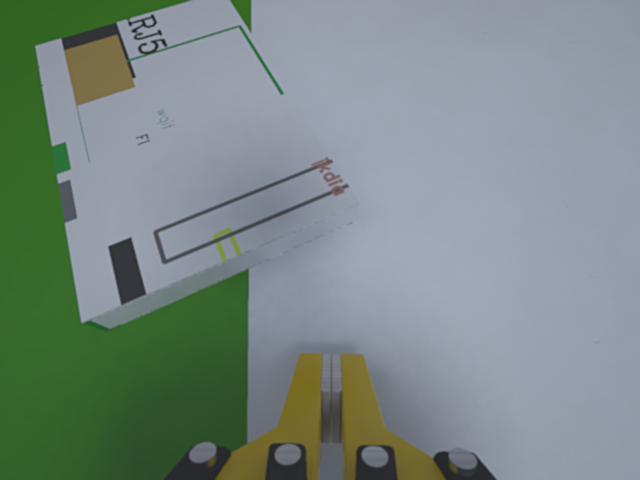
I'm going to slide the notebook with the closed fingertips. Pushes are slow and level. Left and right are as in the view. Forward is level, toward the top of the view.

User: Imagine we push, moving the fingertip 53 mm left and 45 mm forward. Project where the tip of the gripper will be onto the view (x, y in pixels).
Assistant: [178, 241]

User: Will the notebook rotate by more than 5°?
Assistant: Yes.

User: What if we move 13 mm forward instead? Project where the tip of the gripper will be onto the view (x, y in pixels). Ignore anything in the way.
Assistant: [330, 334]
